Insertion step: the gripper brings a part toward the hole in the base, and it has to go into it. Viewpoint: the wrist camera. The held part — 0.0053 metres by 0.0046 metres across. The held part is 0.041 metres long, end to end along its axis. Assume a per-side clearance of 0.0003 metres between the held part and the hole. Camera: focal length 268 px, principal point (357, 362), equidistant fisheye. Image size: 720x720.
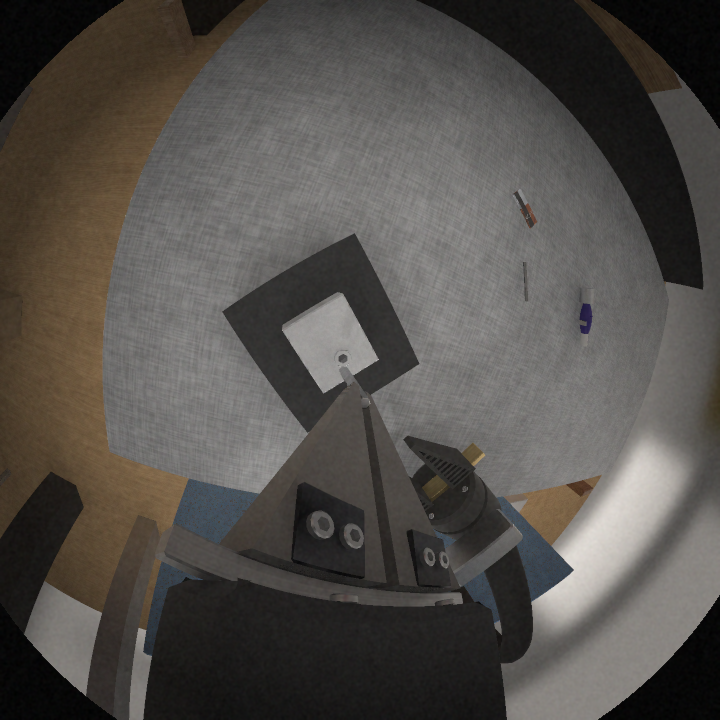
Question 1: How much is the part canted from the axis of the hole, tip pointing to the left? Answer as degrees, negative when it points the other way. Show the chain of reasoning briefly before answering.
Tip at (343, 370)
30 mm back along its center line: (357, 392)
If it were straight, that would be at (357, 392)
The difference has a component of 0.1 px to the right
At about 2.26 px/mm, that's 0.1 / 2.26 = 0.0 mm
Its tail end leans asin(0.0 / 30) = 0° that way
Final answer: 0
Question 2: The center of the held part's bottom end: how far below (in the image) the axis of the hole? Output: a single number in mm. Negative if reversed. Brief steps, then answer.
Tip at (343, 370), hole at (343, 358)
Gap along the axis ≈ 12.6 mm
Pushed straight in, it lands at (339, 363)
Its miss has a component of 4.4 px toward the bottom of the picture
Scale that way ≈ 1.66 px/mm
Offset = 4.4 / 1.66 = 2.7 mm
Final answer: 2.7
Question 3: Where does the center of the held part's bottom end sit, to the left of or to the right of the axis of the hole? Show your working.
Tip at (343, 370), hole at (343, 358)
Gap along the axis ≈ 12.6 mm
Pushed straight in, it lands at (339, 363)
Its miss has a component of 3.9 px to the left
Scale that way ≈ 1.71 px/mm
Offset = 3.9 / 1.71 = 2.3 mm
Final answer: left
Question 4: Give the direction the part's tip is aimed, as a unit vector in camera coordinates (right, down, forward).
[-0.25, -0.29, 0.92]
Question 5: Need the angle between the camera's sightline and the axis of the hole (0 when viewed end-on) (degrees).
20°
